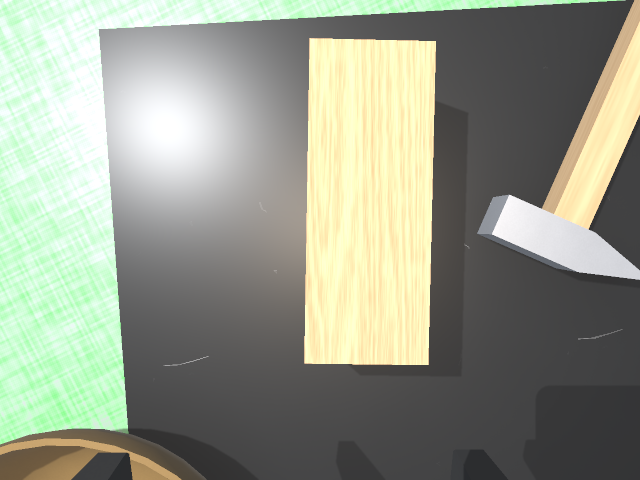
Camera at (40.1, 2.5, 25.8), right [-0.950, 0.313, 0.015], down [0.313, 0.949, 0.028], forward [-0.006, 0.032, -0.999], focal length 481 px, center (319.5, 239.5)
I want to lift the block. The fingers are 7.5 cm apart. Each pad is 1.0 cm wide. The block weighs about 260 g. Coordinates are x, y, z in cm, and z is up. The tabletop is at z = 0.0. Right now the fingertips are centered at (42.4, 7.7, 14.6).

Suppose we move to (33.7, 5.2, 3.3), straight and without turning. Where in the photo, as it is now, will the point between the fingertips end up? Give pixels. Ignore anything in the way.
(461, 238)

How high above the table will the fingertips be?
3.3 cm

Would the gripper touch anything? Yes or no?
Yes

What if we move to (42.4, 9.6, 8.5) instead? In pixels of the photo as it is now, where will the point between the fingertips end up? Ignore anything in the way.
(315, 430)

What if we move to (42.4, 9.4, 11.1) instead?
(314, 460)

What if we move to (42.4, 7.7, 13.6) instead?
(293, 445)

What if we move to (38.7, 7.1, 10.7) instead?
(400, 350)

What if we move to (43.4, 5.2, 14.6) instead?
(217, 380)
